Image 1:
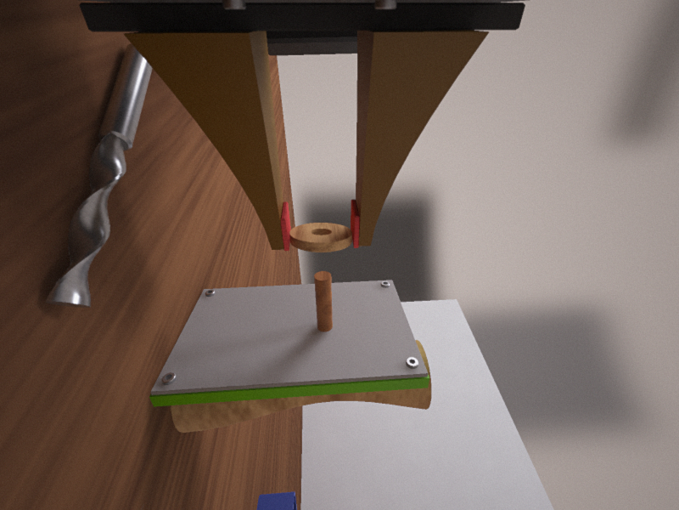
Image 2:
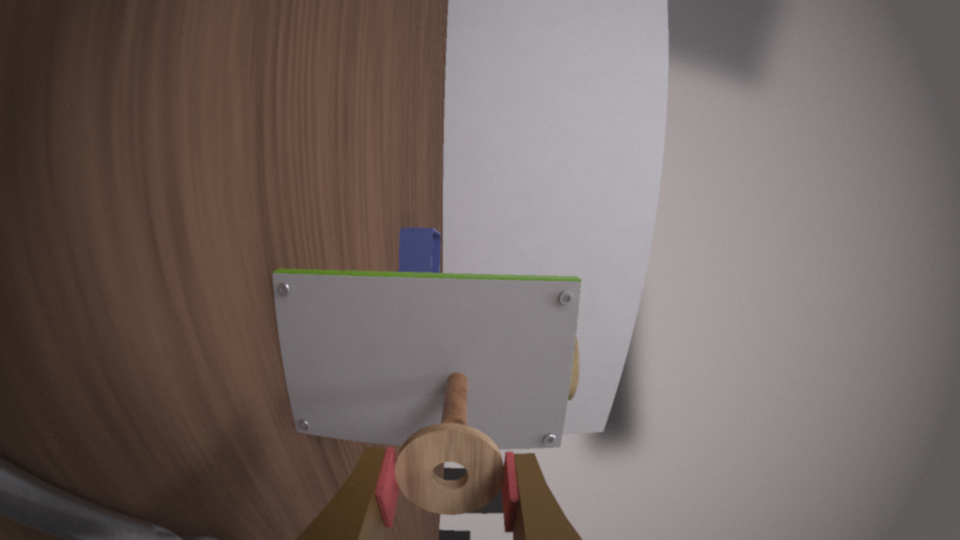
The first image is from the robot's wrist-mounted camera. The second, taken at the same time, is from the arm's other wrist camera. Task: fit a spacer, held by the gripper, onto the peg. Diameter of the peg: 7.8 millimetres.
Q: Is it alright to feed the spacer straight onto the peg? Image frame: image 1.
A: Not yet. Tilt the spacer's tail end 2° to the left and 7° toward the viewer, pivoting on its leading end. Then slide it straight on.
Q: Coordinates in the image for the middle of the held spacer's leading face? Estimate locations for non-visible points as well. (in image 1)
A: (321, 240)
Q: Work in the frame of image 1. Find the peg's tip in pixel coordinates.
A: (322, 275)
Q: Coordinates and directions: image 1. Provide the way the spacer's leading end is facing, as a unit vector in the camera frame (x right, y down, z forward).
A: [-0.02, 0.92, 0.39]
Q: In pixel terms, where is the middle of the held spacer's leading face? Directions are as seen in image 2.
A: (449, 467)
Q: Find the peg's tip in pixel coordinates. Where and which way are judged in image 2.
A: (453, 428)
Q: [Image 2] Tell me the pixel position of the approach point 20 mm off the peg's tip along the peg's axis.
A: (449, 473)
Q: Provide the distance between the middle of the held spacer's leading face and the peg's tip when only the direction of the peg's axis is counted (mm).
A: 17.8 mm
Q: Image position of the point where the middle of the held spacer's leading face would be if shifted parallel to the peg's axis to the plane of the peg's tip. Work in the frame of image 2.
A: (453, 428)
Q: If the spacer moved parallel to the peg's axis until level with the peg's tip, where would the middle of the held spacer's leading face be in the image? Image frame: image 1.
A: (322, 275)
